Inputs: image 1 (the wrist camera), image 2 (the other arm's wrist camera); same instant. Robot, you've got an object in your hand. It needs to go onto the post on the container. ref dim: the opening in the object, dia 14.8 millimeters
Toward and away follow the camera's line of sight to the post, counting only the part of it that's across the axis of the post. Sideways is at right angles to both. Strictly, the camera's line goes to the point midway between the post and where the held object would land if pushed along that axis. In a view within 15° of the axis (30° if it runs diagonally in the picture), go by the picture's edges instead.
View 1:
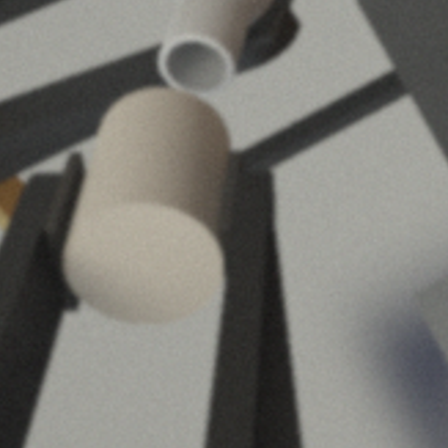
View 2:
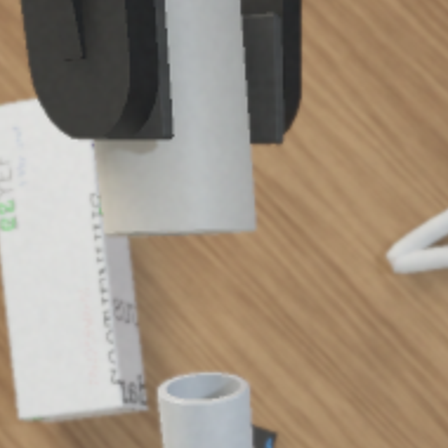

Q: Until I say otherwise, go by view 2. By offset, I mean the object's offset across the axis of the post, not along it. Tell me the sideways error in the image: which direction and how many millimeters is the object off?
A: Left, 1.1 mm

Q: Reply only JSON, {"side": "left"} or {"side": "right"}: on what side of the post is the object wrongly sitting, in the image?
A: {"side": "left"}

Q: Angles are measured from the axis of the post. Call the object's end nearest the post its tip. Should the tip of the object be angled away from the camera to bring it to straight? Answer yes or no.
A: yes
